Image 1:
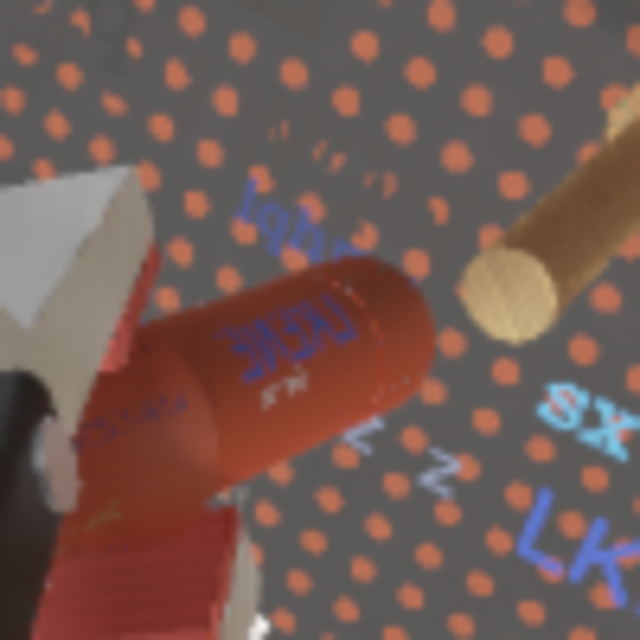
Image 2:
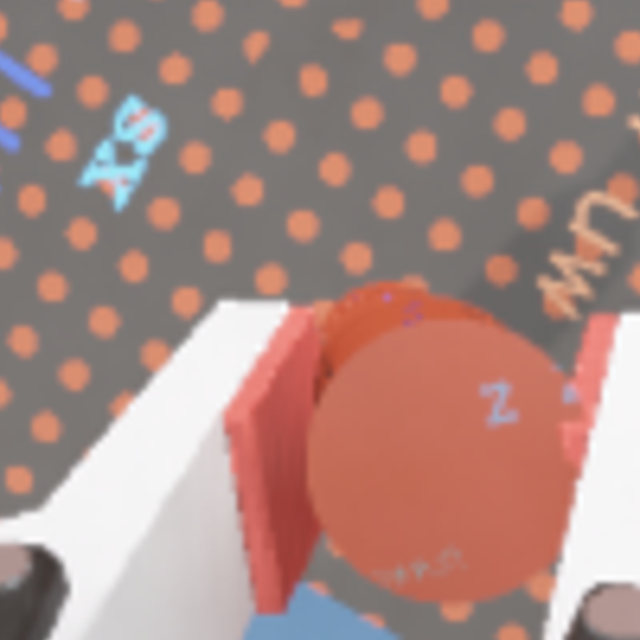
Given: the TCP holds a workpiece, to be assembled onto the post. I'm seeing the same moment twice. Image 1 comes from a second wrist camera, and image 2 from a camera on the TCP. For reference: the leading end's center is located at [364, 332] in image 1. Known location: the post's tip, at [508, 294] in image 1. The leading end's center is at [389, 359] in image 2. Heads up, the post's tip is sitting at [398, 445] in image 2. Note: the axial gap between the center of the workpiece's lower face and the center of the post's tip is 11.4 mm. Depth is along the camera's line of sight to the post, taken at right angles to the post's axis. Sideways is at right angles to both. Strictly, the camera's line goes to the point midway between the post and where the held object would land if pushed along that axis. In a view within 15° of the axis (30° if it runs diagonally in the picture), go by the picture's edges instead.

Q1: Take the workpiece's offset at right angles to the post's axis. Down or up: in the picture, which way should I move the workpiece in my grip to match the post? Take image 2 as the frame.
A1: down

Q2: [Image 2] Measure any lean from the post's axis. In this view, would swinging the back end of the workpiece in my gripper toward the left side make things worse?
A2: No

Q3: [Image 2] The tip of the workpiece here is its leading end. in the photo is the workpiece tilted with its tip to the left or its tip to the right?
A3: left

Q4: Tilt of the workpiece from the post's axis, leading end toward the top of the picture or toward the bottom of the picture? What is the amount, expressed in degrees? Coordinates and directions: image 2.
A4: 1° up

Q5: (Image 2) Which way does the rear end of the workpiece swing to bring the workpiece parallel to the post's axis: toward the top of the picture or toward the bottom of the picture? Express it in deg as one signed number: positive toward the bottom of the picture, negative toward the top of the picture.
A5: -1
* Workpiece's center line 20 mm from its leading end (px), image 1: [256, 377]
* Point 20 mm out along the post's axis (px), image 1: [424, 375]
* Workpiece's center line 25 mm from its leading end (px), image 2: [408, 390]
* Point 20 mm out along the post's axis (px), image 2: [373, 475]
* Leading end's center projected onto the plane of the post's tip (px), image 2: [403, 349]
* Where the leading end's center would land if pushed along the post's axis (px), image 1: [414, 290]

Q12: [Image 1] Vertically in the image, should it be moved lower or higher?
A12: Lower

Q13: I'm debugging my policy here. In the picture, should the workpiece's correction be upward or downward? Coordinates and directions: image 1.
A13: Downward
